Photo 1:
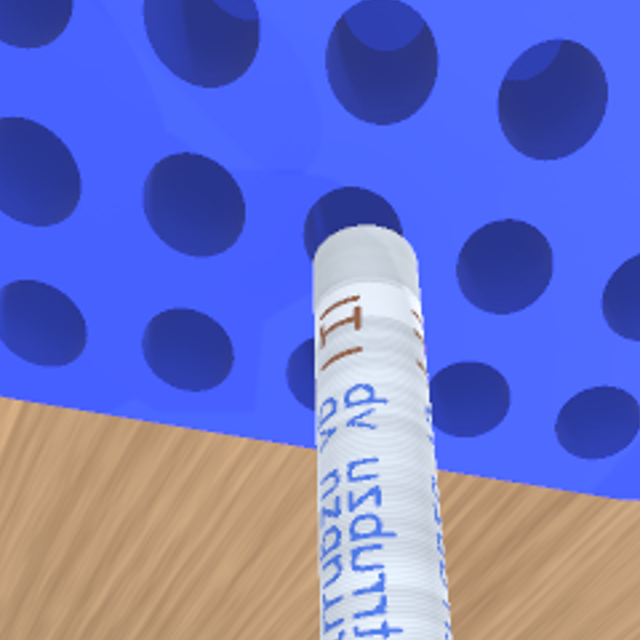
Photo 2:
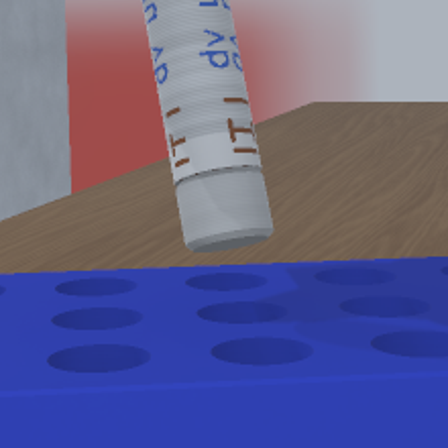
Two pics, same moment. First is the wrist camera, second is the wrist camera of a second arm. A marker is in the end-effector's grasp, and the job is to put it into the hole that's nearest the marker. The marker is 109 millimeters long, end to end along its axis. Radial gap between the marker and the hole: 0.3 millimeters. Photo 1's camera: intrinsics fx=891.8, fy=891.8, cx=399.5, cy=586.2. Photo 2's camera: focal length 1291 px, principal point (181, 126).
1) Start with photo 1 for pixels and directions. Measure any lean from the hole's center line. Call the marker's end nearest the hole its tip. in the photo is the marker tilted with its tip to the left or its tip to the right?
left
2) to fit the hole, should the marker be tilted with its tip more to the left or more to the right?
right
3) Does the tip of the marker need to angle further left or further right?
Further right
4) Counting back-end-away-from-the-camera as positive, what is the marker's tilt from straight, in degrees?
20 degrees
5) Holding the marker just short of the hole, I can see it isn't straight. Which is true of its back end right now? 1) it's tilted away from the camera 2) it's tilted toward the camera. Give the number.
1
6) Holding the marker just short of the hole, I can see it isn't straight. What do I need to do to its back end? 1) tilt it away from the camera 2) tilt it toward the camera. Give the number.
2
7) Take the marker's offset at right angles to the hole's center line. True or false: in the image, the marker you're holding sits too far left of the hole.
False
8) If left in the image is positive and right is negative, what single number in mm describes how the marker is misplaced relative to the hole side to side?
-2 mm
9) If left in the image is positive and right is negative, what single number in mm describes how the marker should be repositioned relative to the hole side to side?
+2 mm
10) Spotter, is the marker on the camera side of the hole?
Yes
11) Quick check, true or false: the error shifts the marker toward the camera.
True
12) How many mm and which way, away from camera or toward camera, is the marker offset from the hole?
1 mm toward the camera.
